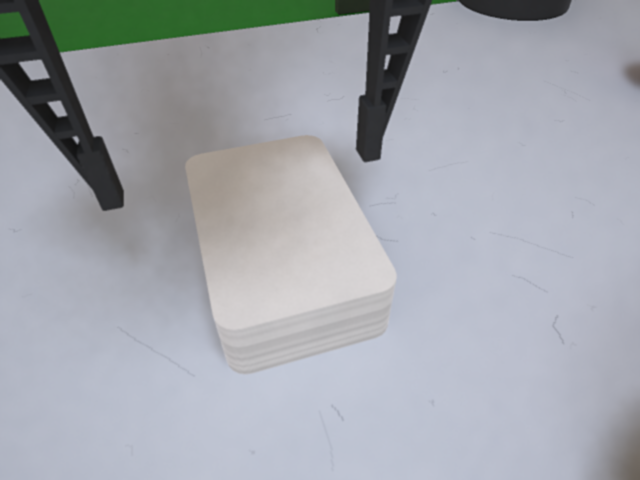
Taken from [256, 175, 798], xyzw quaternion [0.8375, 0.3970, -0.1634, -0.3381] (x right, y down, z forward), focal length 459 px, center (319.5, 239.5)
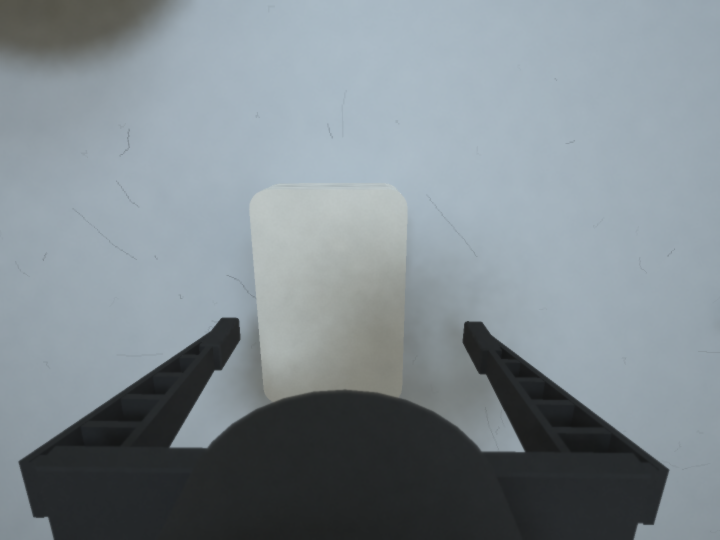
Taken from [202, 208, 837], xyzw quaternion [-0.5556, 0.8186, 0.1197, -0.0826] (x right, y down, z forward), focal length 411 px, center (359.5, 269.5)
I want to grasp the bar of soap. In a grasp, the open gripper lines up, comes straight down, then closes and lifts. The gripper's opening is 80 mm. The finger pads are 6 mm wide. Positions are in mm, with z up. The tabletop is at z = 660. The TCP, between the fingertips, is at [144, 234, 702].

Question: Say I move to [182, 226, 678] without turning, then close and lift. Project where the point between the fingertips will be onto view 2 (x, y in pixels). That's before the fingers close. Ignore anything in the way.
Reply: [336, 214]

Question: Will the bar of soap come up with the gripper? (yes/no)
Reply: yes

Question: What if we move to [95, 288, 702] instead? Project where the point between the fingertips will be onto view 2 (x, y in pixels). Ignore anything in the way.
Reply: [272, 478]

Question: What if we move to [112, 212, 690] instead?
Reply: [433, 367]
